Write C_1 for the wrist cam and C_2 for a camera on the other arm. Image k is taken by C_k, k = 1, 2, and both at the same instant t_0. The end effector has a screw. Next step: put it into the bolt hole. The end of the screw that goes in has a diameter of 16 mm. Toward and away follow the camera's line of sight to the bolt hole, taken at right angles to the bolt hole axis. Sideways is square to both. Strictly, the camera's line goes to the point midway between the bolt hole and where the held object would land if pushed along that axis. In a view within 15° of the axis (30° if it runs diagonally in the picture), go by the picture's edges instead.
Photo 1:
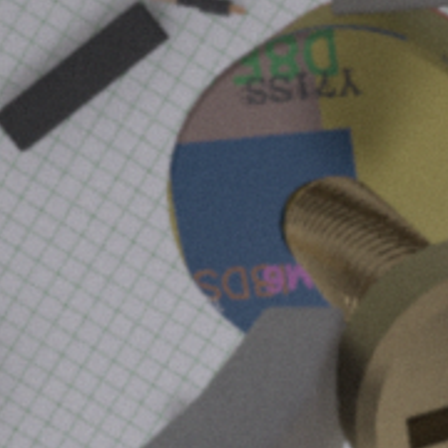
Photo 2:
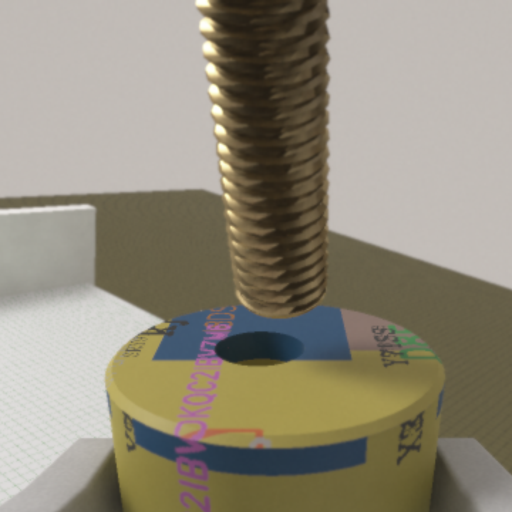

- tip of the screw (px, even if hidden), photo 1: [333, 222]
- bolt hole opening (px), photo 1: [328, 225]
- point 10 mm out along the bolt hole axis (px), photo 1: [318, 245]
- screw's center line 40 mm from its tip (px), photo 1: [418, 315]
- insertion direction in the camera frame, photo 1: [0.00, -0.26, 0.97]
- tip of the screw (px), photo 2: [281, 289]
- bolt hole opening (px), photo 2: [259, 347]
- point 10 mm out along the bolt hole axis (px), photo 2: [258, 295]
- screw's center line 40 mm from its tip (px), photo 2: [265, 38]
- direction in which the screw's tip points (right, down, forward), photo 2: [0.04, 0.65, 0.76]
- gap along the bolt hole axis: 12.1 mm
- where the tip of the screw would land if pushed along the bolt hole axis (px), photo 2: [282, 354]
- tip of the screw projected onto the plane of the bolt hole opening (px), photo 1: [344, 200]

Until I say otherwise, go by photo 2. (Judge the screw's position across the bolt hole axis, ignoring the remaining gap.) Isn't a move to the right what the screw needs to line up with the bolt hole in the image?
No

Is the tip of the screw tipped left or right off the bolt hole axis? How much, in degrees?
right, 3°

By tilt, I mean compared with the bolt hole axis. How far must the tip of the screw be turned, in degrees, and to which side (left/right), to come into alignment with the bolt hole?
3 degrees, left

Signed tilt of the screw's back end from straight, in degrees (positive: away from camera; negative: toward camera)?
-23°

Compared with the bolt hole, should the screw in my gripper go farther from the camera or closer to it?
It should go farther from the camera.

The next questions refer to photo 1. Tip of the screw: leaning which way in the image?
Left

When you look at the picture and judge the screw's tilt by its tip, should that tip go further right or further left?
The tip should go further right.
